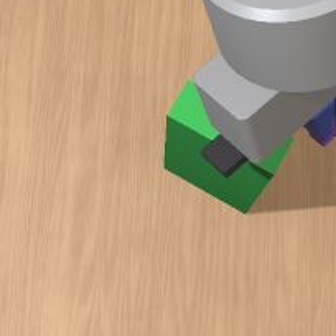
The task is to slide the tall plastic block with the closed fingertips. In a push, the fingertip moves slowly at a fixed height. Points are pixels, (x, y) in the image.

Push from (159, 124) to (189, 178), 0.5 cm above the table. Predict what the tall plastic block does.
It slides, and turns counterclockwise by about 10° (seen from above).
